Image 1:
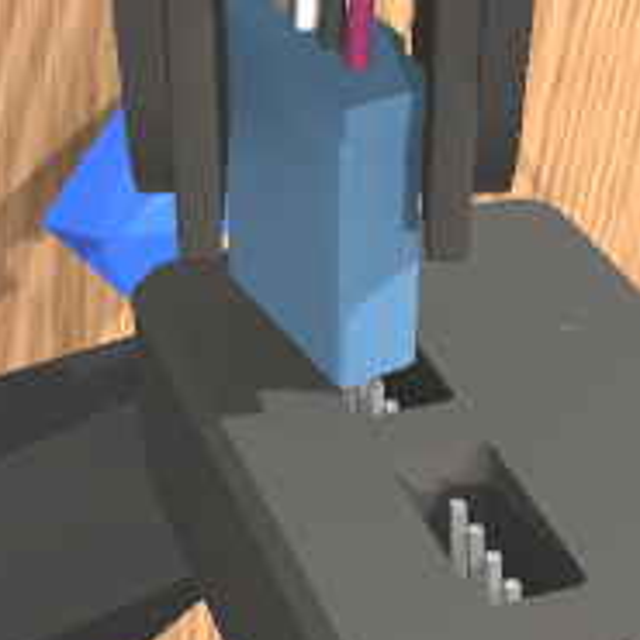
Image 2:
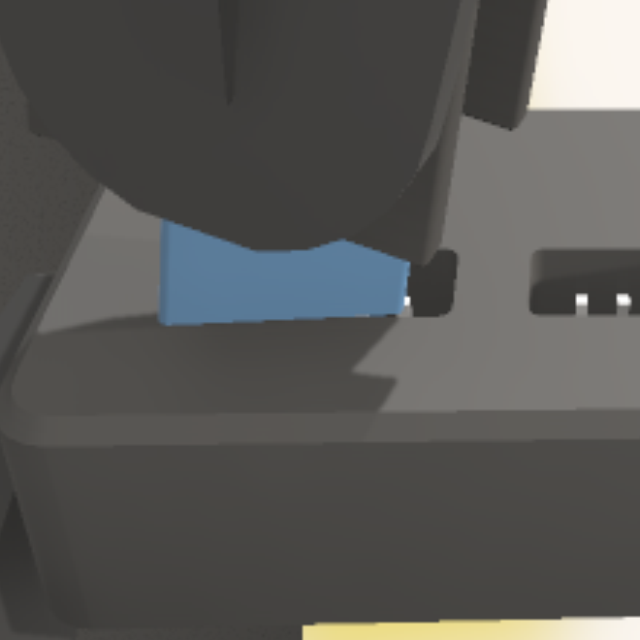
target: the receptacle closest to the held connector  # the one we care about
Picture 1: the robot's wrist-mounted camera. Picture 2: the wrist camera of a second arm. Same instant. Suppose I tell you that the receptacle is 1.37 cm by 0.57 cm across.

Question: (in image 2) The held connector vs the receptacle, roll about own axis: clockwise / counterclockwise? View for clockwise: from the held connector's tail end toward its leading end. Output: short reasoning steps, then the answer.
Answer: Across its leading end, its midline runs from [160, 296] to [399, 286]
Matched to the receptacle, that would run from [164, 278] to [399, 303]
So it's rolled about 12° counterclockwise
So: Counterclockwise

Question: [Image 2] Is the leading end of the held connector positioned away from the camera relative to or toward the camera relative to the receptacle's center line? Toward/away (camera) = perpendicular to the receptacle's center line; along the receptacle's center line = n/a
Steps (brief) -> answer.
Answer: Image 2: leading end at [283, 291], receptacle at [337, 282]
Image 1: leading end at [319, 319], receptacle at [367, 350]
Let g be the gap along the axis, d the offset away from image 2's camera, and s the offset to the right in image 2
s ≈ -3.0 mm
In image 2 it looks 0.0 mm out along the axis: 0.74 g + 0.67 d + 0.02 s = 0.0
In image 1 it looks -2.7 mm across the axis (right is positive): 0.85 d + 0.52 s = -2.7
Solving: g = 1.3 mm, d = -1.3 mm
So: Toward

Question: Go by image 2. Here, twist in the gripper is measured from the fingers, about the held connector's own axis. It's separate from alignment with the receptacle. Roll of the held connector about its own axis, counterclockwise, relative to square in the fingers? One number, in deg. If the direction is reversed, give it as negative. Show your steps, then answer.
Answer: Across its leading end, its midline runs from [160, 296] to [399, 286]
Square in the fingers, that would run from [179, 255] to [389, 328]
So it's rolled about 30° counterclockwise
So: 30

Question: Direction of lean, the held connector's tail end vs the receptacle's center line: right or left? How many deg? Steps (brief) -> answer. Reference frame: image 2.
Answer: Leading end at [283, 291]
10 mm back along its center line: [294, 150]
If it were straight, that would be at [264, 149]
The difference has a component of 29.5 px right
At about 19.78 px/mm, that's 29.5 / 19.78 = 1.5 mm
Its tail end leans asin(1.5 / 10) = 9° that way, so its leading end points left
So: 9° right
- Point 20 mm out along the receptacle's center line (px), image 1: [352, 26]
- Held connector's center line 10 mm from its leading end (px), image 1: [319, 176]
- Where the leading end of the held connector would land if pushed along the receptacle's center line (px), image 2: [285, 306]
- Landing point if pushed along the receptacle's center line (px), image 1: [320, 336]

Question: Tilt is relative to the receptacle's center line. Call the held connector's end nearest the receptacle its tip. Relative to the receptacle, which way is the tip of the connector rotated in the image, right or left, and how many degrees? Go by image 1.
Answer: Left, 3 degrees

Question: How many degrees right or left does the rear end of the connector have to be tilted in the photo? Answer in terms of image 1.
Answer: 3° left.
